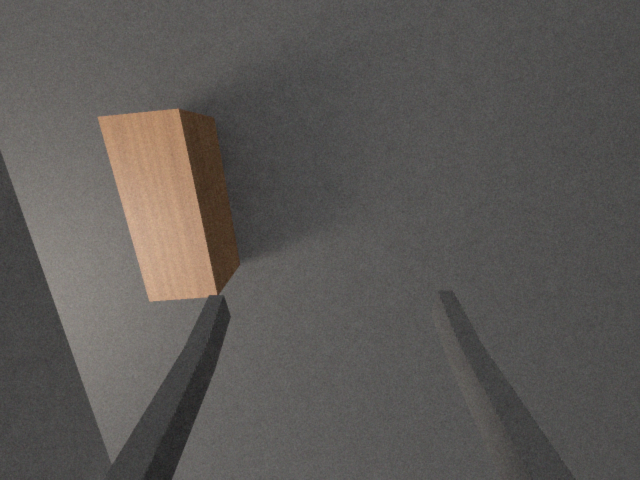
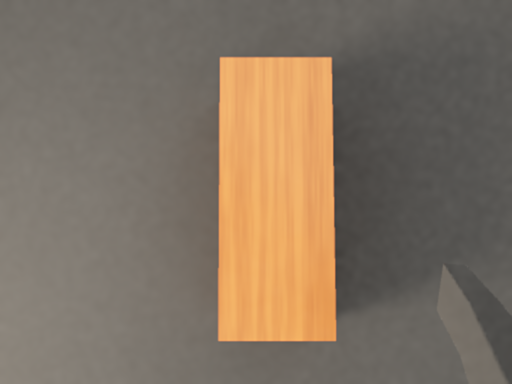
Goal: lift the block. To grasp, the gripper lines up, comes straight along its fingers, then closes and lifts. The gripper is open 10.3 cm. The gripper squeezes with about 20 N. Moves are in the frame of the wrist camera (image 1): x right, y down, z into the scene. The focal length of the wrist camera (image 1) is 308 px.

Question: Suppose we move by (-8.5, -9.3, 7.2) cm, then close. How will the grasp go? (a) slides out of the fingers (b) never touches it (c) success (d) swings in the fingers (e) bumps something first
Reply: e

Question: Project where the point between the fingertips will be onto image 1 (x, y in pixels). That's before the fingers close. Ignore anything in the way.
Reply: (211, 157)

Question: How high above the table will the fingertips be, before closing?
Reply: 3.4 cm
